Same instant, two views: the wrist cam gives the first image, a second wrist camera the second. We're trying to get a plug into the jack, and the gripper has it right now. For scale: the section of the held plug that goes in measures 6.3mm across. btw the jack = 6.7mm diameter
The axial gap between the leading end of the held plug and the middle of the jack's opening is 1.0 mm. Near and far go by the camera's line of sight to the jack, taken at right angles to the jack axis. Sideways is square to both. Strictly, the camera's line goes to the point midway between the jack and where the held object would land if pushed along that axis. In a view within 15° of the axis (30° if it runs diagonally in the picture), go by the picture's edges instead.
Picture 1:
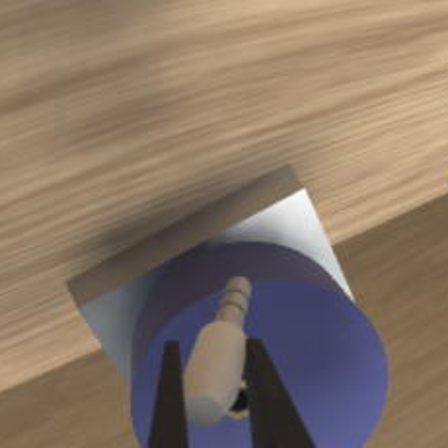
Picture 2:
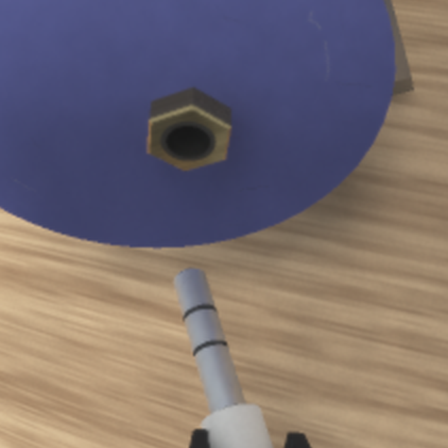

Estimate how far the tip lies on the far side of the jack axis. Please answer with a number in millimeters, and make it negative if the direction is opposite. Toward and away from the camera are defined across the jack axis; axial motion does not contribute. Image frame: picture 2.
+34.1
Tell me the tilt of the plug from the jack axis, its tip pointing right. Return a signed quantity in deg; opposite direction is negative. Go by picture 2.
-16
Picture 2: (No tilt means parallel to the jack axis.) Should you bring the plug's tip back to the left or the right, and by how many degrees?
The right, 16°
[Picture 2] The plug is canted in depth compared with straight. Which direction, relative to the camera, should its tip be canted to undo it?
Toward the camera
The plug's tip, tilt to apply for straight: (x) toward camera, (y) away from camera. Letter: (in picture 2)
x
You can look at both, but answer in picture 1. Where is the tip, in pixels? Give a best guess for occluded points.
(239, 286)
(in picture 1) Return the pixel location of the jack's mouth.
(239, 400)
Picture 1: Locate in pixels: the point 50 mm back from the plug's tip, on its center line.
(206, 398)
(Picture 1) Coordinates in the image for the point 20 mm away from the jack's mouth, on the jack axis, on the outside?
(251, 443)
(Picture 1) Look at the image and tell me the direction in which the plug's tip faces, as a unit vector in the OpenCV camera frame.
[0.23, -0.40, 0.89]
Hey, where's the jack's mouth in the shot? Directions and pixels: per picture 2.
(188, 141)
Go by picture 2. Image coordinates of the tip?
(188, 274)
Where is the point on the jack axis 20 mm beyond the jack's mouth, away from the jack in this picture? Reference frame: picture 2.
(182, 250)
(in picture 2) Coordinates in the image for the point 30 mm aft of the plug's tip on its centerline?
(230, 417)
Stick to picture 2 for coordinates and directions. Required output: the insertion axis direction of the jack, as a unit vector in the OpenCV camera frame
[0.02, -0.83, 0.56]
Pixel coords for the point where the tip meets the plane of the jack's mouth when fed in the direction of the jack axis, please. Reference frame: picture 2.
(188, 270)
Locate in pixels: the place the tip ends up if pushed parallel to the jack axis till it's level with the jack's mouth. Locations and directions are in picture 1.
(238, 285)
